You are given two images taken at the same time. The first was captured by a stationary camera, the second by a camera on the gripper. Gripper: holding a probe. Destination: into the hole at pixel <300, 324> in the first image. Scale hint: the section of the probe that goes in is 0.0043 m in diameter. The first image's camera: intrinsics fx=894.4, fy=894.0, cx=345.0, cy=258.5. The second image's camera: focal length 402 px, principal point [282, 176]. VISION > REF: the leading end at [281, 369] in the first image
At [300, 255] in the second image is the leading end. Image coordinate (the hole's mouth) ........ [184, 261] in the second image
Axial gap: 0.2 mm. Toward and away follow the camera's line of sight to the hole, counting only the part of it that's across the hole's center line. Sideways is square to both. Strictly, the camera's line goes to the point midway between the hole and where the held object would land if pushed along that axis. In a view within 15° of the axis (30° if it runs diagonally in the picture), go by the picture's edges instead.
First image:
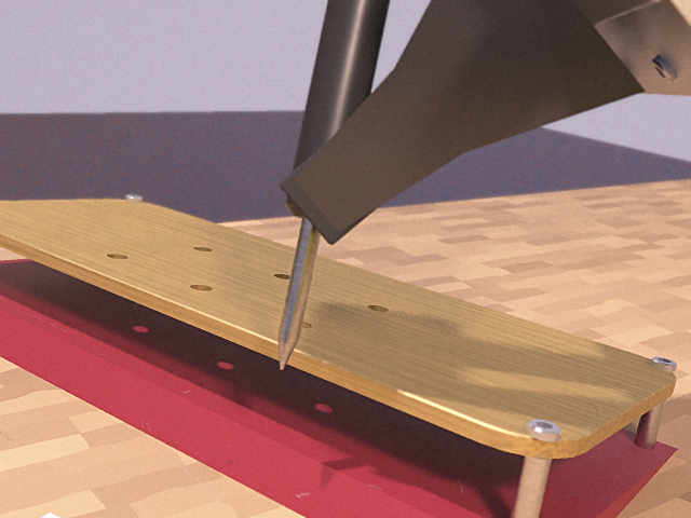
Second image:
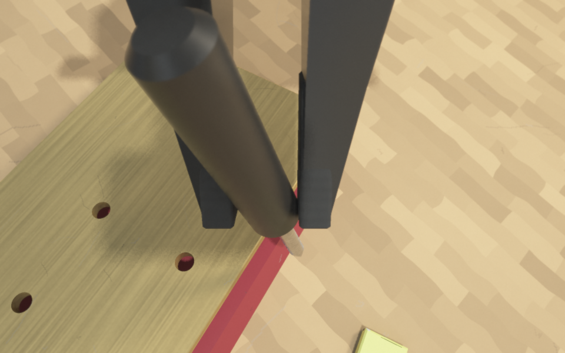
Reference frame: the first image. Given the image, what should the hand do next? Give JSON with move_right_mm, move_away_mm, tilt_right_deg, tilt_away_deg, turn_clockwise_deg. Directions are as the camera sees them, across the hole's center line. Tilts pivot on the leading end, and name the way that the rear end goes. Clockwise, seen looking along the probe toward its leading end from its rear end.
{"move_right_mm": 2.4, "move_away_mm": 34.0, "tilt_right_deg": -3, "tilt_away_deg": -13, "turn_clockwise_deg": 0}
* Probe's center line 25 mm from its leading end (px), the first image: [308, 243]
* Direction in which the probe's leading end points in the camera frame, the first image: [-0.20, 0.98, -0.02]
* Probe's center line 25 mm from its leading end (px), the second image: [281, 223]
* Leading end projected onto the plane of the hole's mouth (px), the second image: [300, 256]
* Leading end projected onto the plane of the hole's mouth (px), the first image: [281, 370]

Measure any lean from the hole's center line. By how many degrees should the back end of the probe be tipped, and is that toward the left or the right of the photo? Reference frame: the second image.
11°, toward the right.

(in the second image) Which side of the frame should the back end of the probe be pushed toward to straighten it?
Right
